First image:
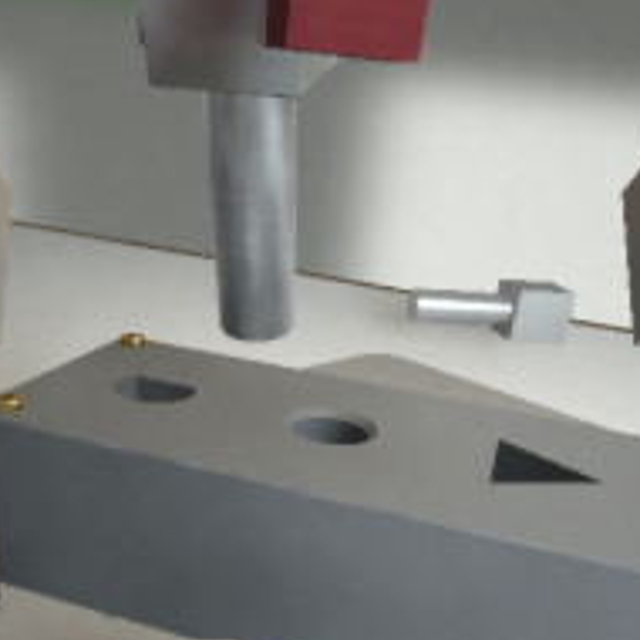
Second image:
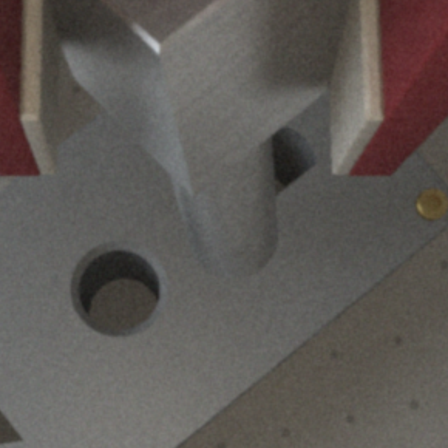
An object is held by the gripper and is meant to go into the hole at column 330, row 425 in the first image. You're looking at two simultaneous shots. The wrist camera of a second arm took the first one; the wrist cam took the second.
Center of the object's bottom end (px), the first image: x=257, y=322
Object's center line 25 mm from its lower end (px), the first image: x=253, y=202
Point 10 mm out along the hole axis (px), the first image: x=337, y=377
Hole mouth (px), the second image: x=119, y=288
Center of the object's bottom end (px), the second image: x=233, y=238
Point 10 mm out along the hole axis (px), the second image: x=117, y=278
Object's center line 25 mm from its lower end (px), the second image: x=221, y=165
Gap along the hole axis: 16 mm
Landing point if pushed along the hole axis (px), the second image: x=226, y=257
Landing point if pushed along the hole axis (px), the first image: x=251, y=393

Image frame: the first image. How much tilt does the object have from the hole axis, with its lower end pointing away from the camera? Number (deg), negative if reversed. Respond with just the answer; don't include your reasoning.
15

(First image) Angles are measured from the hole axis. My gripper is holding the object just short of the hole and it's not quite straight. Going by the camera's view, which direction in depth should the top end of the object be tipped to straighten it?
Away from the camera

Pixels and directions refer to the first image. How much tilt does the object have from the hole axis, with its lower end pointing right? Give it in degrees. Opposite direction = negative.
5

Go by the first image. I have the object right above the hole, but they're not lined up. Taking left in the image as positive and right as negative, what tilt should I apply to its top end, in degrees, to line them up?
-5°

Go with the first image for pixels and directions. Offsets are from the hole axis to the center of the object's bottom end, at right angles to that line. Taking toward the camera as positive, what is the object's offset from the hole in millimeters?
-13 mm

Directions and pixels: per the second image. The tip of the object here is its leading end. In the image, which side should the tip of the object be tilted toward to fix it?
Left

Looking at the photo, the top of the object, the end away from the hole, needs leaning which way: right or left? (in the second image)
right
